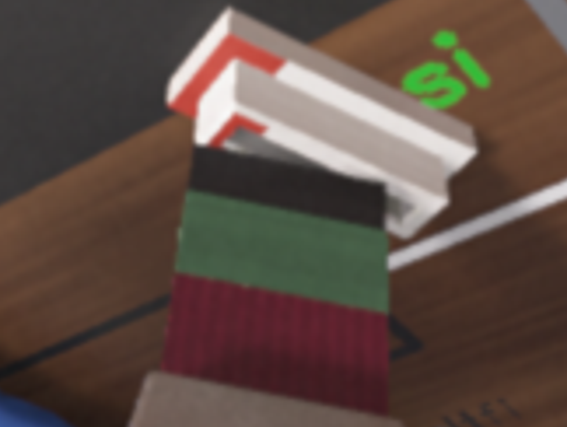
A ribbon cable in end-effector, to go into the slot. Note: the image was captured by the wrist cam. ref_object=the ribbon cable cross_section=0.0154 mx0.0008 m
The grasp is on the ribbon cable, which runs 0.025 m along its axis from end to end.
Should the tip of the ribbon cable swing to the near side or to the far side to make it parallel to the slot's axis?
far side
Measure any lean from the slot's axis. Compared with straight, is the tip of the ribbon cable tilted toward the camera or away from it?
The tip is tilted 11° toward the camera.
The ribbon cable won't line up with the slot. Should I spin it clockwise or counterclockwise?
Spin it 16° clockwise.
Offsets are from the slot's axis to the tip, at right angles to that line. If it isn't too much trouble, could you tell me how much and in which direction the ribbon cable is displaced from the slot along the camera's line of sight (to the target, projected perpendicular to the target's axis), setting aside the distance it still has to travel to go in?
2.0 mm toward the camera
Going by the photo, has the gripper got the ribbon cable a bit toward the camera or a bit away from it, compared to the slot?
A bit toward the camera, 2.0 mm.
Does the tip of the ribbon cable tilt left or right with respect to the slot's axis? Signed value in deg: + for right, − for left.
3
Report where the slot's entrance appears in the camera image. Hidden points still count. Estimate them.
(323, 177)
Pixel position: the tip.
(290, 165)
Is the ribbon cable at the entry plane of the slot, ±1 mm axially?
yes
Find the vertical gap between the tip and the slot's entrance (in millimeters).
0.6 mm
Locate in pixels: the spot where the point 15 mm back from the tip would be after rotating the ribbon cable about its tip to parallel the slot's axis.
(287, 347)
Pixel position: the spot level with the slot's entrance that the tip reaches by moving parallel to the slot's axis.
(290, 159)
